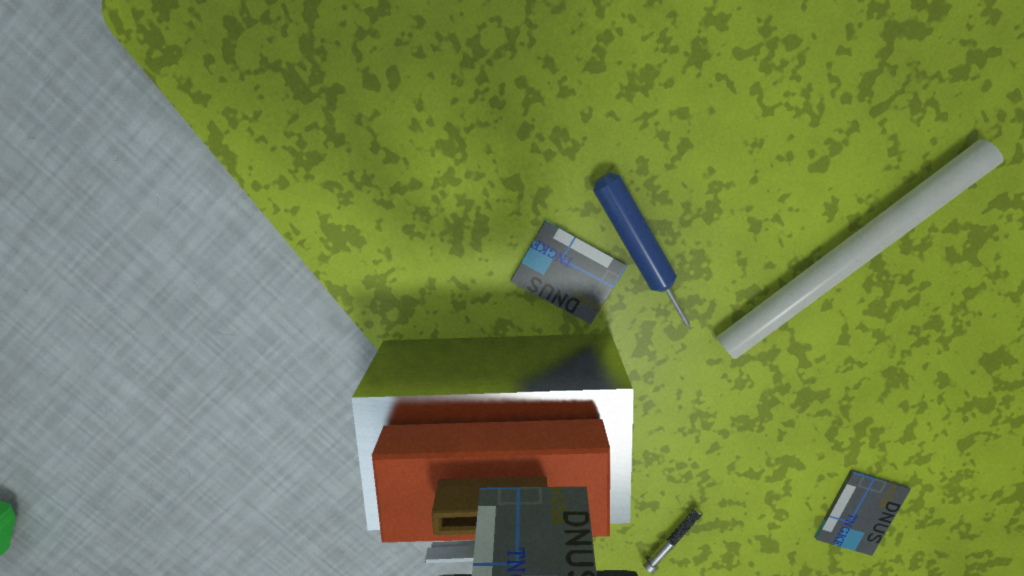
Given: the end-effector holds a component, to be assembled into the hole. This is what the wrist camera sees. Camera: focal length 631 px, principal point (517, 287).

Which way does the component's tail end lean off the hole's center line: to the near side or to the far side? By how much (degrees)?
Far side, 10°

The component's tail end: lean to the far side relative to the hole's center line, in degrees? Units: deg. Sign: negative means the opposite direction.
10

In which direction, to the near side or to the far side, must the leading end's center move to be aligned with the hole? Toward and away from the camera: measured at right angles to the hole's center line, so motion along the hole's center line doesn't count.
Far side

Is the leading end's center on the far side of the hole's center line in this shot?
No

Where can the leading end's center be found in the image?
(533, 489)

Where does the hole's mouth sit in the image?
(490, 522)

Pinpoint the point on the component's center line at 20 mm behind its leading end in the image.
(534, 565)

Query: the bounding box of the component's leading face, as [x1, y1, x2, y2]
[479, 485, 586, 494]

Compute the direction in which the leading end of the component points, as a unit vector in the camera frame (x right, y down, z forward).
[0.01, -0.46, 0.89]

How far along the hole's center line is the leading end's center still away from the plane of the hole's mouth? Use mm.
10 mm

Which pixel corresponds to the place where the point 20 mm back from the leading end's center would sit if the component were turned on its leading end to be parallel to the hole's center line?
(535, 551)

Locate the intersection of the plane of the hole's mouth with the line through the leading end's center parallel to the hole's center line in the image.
(532, 466)
